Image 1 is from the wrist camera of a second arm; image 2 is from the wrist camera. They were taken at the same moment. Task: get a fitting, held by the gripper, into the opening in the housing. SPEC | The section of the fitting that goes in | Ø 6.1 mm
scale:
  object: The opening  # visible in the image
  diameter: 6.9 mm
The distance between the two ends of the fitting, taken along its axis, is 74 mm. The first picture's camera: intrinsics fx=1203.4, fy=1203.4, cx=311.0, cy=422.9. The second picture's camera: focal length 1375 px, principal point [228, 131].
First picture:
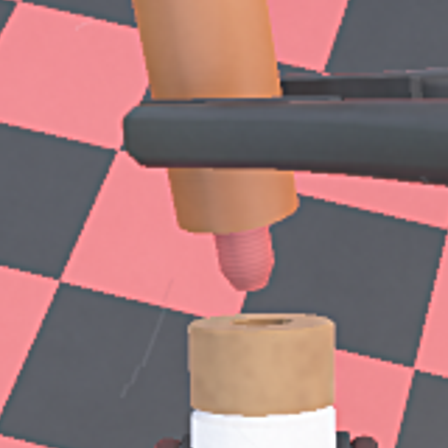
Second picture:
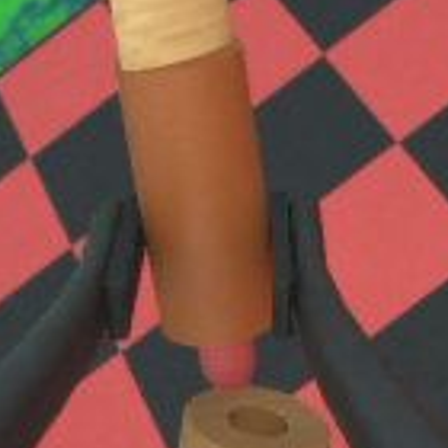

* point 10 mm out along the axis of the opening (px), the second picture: [272, 340]
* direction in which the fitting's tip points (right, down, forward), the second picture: [0.14, 0.94, 0.32]
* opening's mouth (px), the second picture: [258, 420]

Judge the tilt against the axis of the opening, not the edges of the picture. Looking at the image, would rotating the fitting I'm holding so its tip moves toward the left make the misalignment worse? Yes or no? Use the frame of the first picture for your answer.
No

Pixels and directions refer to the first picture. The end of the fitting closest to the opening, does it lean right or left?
It leans right.
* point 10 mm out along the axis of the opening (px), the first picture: [259, 234]

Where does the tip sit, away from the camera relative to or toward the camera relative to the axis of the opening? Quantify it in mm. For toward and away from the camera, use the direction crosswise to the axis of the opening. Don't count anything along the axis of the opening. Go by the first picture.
toward, 3.7 mm

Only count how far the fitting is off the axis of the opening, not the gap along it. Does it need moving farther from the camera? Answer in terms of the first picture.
Yes.
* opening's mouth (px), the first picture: [261, 321]
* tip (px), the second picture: [232, 385]

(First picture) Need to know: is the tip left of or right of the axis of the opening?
left
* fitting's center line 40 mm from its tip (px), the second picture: [176, 40]
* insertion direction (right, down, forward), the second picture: [-0.15, 0.94, 0.30]

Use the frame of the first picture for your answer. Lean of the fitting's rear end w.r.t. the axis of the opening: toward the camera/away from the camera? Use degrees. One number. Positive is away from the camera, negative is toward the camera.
-15

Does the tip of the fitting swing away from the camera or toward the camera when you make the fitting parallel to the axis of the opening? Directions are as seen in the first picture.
toward
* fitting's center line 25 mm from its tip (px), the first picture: [210, 58]
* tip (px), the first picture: [250, 285]
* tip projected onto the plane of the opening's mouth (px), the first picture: [251, 326]
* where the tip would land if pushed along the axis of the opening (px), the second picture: [226, 421]

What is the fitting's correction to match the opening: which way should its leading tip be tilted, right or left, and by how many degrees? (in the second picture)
Left, 17 degrees

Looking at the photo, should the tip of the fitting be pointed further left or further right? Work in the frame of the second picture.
It should be pointed further left.
